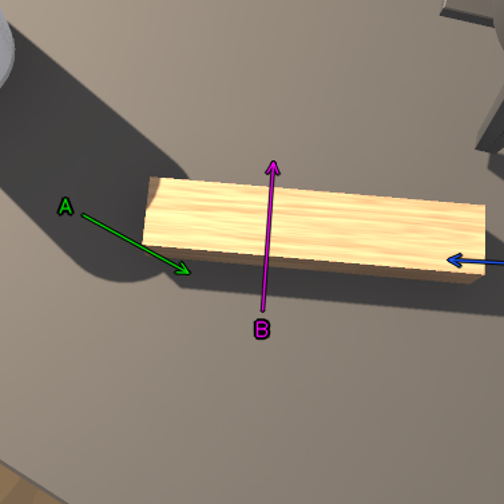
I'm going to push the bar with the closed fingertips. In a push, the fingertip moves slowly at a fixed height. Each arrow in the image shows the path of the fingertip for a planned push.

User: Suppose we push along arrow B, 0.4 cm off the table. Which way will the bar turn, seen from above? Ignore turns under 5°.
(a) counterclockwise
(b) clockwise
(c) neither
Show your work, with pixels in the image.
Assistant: The push goes from (262, 310) to (273, 162).
In the image, it goes mostly up.
The center of mass is at (311, 231).
The push's line passes left of the center of mass.
Pushing up, left of the center of mass, turns it clockwise.
Answer: b
